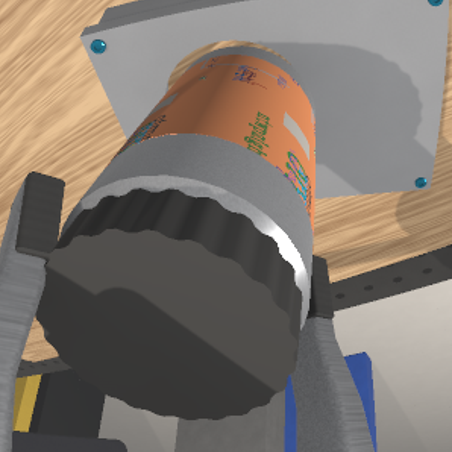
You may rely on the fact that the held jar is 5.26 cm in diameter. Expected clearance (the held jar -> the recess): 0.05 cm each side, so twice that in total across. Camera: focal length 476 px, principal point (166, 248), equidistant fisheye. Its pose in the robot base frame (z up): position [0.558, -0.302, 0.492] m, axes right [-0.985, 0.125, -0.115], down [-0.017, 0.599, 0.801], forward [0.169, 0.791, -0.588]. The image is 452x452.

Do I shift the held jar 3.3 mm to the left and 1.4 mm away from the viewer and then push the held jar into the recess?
No. Swing the held jar's tail end 8° to the right and 16° away from the viewer, pivoting on its leading end. Then make that move, and guide it straight in.
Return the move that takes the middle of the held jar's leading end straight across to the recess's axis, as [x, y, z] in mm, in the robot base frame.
[3.3, 1.3, 0.0]
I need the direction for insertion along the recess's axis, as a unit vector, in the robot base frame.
[0.00, 0.00, -1.00]
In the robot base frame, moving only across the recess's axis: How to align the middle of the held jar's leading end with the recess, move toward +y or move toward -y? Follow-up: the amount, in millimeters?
+y, 1.3 mm
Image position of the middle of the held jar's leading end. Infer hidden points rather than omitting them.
(243, 114)
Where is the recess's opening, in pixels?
(235, 101)
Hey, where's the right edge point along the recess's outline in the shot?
(304, 103)
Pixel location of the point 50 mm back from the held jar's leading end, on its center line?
(219, 179)
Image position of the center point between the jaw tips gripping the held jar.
(187, 234)
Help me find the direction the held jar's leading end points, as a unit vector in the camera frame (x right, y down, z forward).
[0.27, -0.60, 0.75]
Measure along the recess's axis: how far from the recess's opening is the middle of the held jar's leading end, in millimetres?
10.1 mm
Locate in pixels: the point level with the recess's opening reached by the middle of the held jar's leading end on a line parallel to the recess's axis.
(243, 98)
